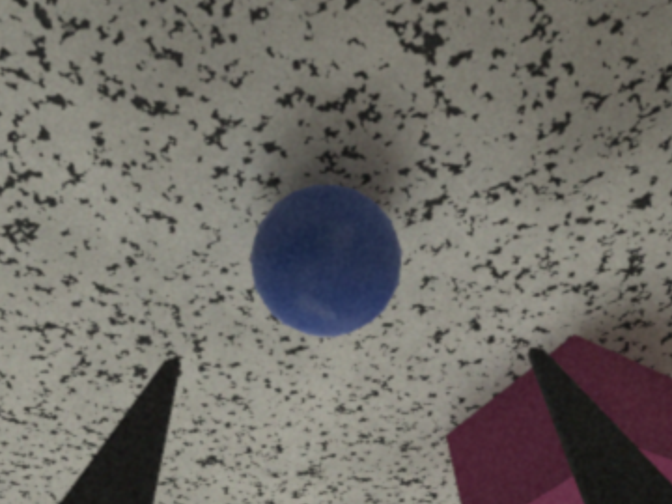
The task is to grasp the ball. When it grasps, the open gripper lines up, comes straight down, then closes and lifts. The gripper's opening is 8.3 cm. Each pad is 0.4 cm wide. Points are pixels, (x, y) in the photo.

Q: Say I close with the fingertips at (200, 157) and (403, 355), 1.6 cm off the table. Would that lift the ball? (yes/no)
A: yes
